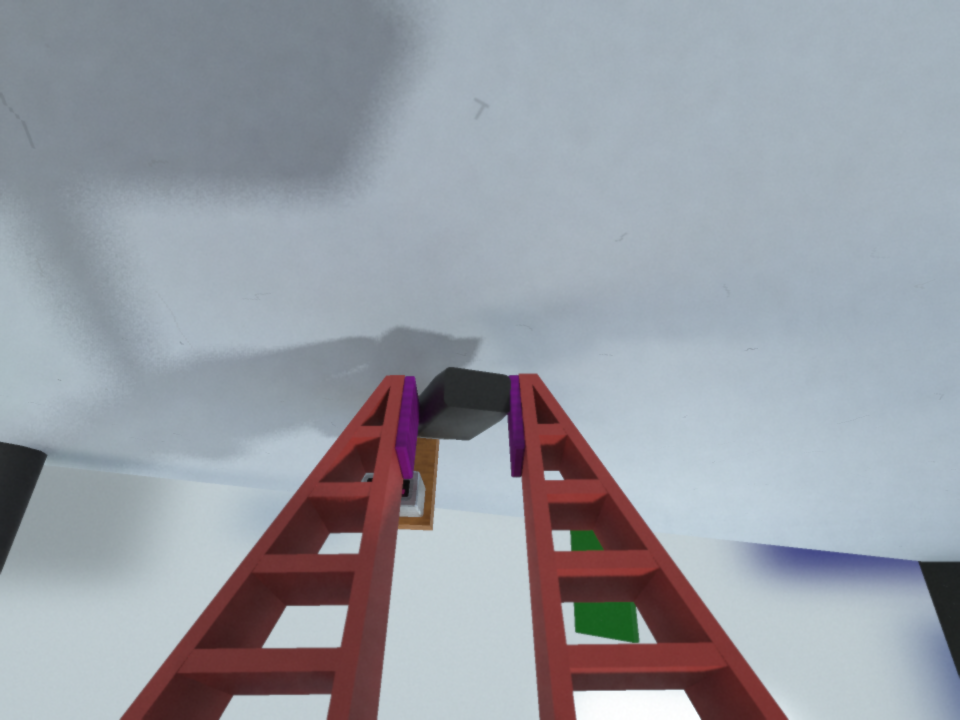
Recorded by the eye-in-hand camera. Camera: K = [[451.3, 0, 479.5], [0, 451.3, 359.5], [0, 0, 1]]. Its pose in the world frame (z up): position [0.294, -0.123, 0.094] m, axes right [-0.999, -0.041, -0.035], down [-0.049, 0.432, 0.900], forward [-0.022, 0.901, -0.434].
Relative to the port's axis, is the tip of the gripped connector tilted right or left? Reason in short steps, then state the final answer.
Tip at [430, 431]
30 mm back along its center line: [464, 401]
If it were straight, that would be at [423, 394]
The difference has a component of 41.4 px right
At about 4.18 px/mm, that's 41.4 / 4.18 = 9.9 mm
Its rear end leans asin(9.9 / 30) = 19° that way, so its tip points left
Final answer: Left
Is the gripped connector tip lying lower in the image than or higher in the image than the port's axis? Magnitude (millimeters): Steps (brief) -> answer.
Tip at [430, 431], port at [387, 487]
Gap along the axis ≈ 4.8 mm
Pushed straight in, it lands at [431, 435]
Its miss has a component of 52.0 px up in the image
Scale that way ≈ 3.34 px/mm
Offset = 52.0 / 3.34 = 15.6 mm
Final answer: 15.6 mm higher
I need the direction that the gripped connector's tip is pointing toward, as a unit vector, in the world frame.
[0.33, 0.94, -0.02]
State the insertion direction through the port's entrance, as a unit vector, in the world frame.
[0.00, 1.00, 0.00]
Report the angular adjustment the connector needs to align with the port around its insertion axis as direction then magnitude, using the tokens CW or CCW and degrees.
CW 3
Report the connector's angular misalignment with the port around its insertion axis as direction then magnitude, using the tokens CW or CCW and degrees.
CCW 3
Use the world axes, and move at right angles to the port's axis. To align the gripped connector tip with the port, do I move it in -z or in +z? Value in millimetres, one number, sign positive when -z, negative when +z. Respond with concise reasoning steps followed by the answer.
Move right ≈ -11.9 mm, along [-1.00, 0.00, -0.03]
Move down in the image ≈ 15.6 mm, along [-0.03, 0.00, 1.00]
z: -11.9 × -0.03 + 15.6 × 1.0 = 16.0 mm
Final answer: -16.0
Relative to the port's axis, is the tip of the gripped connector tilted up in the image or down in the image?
Up
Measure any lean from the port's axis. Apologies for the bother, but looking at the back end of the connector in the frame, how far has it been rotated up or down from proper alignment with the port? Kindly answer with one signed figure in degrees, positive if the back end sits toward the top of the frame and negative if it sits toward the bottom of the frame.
-2°
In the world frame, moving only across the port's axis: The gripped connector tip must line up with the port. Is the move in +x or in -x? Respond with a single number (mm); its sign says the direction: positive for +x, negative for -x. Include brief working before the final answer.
Move right ≈ -11.9 mm, along [-1.00, 0.00, -0.03]
Move down in the image ≈ 15.6 mm, along [-0.03, 0.00, 1.00]
x: -11.9 × -1.0 + 15.6 × -0.03 = 11.4 mm
Final answer: +11.4
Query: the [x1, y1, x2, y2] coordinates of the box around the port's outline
[365, 477, 410, 497]
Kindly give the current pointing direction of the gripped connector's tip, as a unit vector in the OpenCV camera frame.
[-0.37, 0.37, 0.85]
